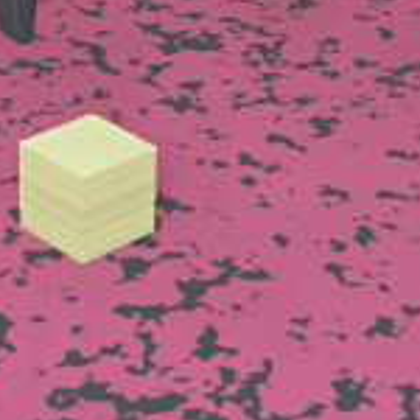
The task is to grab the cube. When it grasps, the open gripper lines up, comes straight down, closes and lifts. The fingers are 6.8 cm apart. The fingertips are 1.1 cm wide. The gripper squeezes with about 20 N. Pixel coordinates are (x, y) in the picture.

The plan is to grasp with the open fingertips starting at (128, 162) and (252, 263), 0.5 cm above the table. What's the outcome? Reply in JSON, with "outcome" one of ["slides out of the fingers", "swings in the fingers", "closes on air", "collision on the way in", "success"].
{"outcome": "closes on air"}
